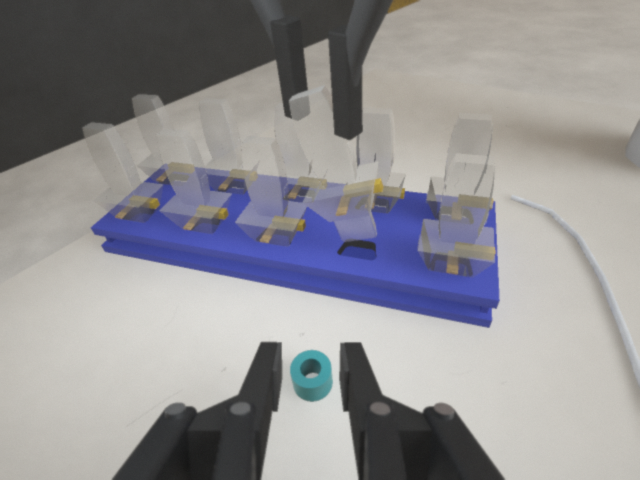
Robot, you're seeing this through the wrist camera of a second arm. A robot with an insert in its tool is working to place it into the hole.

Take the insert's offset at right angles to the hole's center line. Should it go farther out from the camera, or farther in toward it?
Farther out from the camera, 1.7 mm.

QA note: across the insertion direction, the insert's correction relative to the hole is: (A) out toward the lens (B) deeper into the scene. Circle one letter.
B

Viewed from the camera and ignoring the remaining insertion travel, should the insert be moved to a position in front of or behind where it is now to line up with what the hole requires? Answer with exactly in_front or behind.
behind

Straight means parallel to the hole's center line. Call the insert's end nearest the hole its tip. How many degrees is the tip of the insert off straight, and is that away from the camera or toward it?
3.6°, toward the camera

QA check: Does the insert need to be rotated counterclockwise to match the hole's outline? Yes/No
No

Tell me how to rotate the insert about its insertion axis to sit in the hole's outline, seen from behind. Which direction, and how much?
Clockwise, 4.1 degrees

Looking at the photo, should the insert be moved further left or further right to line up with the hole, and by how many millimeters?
Further left, 1.1 mm

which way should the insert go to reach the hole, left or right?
left

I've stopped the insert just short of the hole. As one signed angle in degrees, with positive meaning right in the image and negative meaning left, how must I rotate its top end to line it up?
17.3°

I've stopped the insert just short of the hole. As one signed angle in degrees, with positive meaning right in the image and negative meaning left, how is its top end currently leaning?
-17.3°
